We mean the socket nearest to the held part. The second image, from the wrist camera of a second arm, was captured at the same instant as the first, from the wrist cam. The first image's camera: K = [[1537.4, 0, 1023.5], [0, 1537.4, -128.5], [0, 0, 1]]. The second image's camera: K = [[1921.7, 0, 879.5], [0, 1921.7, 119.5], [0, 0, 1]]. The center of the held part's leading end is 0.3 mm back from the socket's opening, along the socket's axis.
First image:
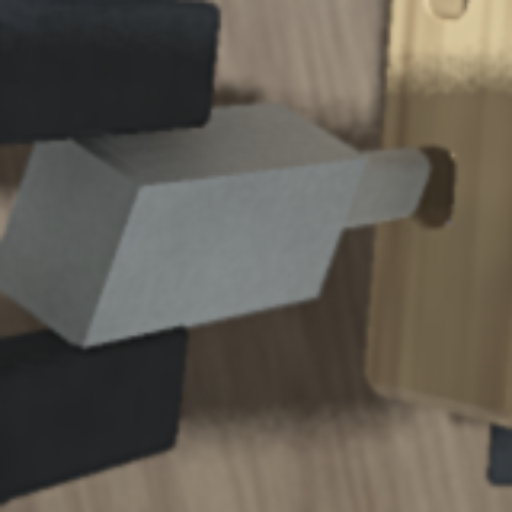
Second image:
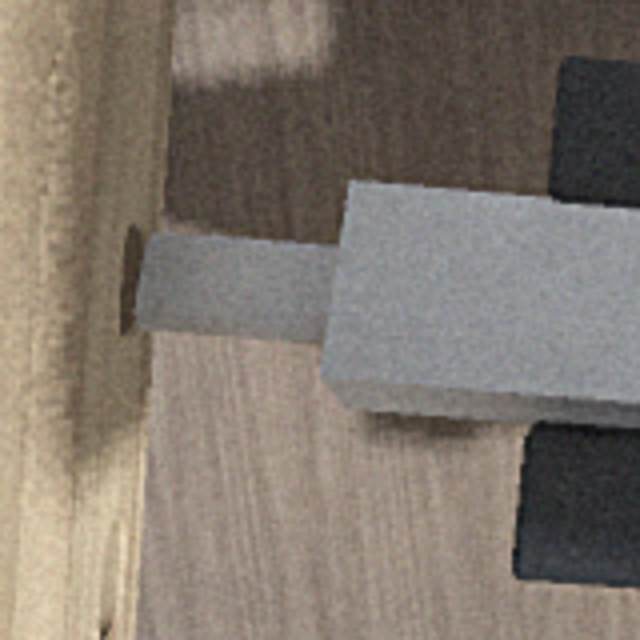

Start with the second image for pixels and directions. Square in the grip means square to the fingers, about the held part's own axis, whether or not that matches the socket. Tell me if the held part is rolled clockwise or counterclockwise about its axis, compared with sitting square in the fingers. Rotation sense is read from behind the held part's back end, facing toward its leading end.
clockwise
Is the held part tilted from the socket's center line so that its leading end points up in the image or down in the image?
up
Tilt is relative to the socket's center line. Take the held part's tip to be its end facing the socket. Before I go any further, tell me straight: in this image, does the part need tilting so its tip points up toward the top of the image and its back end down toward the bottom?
No
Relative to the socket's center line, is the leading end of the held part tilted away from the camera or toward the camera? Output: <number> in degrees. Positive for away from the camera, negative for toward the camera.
1.3
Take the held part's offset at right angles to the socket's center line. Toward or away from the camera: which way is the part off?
Away from the camera
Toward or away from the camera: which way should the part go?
Toward the camera
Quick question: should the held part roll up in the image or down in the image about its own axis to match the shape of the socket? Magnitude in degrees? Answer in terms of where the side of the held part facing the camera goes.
down, 18.5°
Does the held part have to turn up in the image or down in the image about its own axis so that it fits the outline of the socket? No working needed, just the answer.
down
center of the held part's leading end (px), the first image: [408, 181]
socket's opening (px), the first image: [432, 187]
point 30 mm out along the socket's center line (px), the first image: [131, 244]
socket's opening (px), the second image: [132, 280]
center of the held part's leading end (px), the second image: [147, 280]
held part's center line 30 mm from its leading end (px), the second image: [609, 319]
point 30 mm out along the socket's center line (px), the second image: [606, 304]
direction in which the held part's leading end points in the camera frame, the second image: [-0.99, -0.09, -0.09]
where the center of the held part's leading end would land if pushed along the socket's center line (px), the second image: [143, 280]
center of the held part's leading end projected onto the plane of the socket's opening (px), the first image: [410, 181]
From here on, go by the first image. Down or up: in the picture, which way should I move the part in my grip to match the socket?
down
